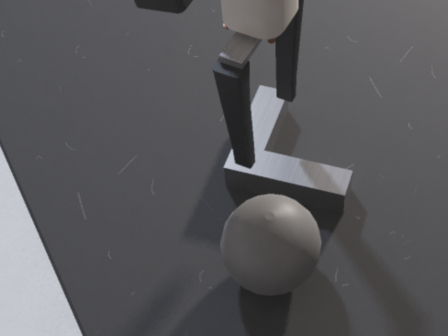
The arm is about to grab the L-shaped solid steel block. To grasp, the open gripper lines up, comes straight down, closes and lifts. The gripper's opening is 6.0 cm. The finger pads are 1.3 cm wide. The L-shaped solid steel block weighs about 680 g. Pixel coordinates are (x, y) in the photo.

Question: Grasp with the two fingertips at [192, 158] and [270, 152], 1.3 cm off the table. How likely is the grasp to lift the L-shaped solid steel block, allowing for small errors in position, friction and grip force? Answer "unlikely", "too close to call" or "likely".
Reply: too close to call
